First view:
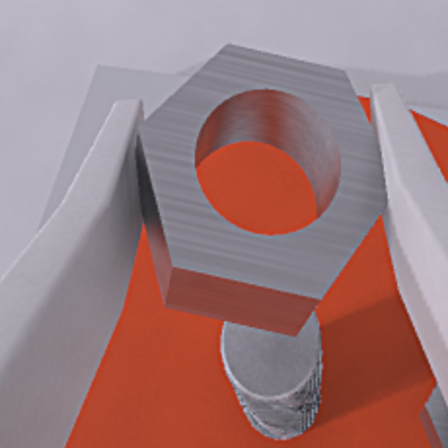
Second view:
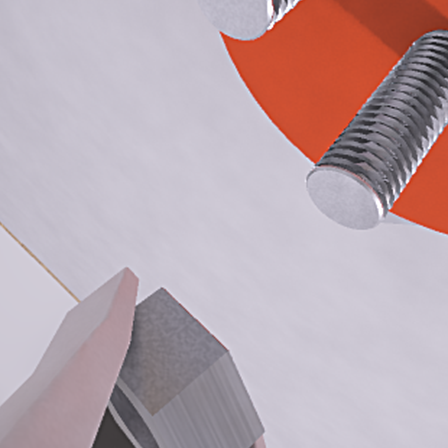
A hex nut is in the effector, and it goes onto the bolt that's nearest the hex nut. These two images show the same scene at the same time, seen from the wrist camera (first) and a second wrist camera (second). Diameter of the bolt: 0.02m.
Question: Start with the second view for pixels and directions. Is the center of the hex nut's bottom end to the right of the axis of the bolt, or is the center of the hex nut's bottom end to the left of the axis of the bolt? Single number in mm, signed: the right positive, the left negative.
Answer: -3.6
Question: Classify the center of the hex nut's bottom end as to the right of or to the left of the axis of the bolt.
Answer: Left
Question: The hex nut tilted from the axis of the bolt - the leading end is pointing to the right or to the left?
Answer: Right
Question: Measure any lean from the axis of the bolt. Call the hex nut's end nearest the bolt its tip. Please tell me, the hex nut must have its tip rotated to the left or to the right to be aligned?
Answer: To the left.
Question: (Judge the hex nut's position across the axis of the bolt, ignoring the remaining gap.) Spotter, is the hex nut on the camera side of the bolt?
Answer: No
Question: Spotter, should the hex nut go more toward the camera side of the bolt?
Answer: Yes
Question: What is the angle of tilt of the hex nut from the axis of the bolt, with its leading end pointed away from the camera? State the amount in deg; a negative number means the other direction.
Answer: +3.9
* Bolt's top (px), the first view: (270, 338)
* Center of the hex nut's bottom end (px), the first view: (251, 205)
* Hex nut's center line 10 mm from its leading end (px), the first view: (261, 178)
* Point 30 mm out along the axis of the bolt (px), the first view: (262, 297)
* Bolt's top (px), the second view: (341, 200)
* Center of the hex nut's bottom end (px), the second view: (198, 361)
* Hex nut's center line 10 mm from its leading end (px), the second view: (160, 394)
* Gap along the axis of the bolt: 47.4 mm
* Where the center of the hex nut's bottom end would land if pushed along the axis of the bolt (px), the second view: (317, 206)
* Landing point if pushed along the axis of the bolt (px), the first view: (266, 288)
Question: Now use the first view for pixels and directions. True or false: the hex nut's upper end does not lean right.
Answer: false
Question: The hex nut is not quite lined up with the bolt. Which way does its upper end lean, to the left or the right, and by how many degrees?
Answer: To the right, 11.8°
